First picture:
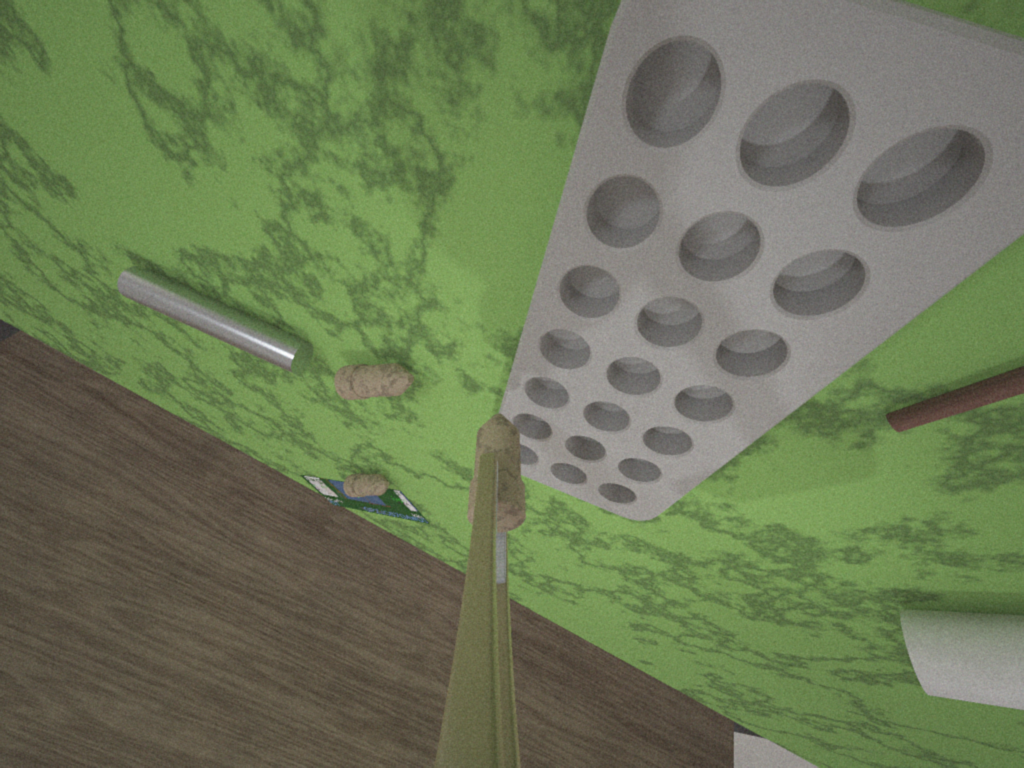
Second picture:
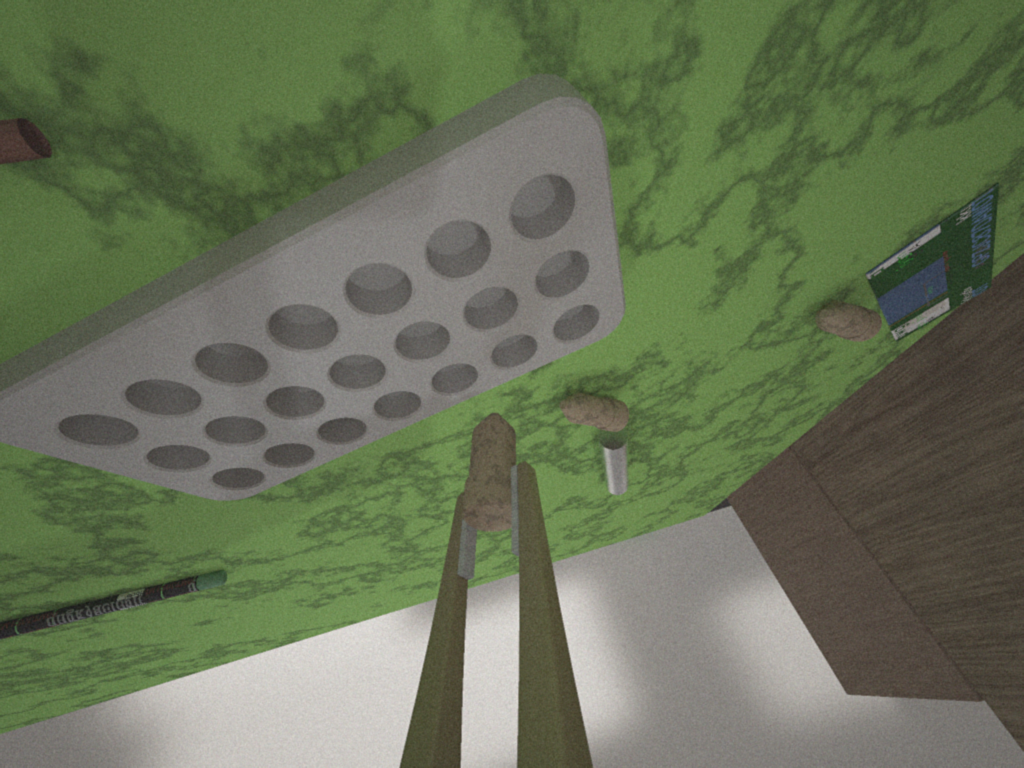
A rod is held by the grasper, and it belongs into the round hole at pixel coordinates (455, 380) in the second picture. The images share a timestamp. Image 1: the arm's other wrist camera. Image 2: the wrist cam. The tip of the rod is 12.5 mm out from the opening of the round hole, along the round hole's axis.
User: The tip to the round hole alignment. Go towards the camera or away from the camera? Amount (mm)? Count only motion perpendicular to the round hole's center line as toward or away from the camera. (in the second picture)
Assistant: towards, 11 mm

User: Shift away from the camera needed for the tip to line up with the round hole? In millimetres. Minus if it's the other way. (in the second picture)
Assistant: -11

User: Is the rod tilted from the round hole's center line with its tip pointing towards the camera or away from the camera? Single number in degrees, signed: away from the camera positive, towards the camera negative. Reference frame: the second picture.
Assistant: 14.9

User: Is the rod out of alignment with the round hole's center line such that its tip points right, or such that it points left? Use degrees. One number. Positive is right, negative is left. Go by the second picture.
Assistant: 14.3
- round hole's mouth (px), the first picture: [545, 394]
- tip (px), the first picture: [498, 417]
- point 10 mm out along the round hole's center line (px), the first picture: [537, 414]
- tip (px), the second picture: [494, 416]
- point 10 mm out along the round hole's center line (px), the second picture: [461, 402]
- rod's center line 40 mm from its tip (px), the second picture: [491, 513]
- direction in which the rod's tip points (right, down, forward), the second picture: [0.00, -0.68, 0.74]
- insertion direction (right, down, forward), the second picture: [-0.28, -0.79, 0.54]
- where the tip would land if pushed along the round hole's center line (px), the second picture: [486, 389]
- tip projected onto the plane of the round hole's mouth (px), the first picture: [510, 393]
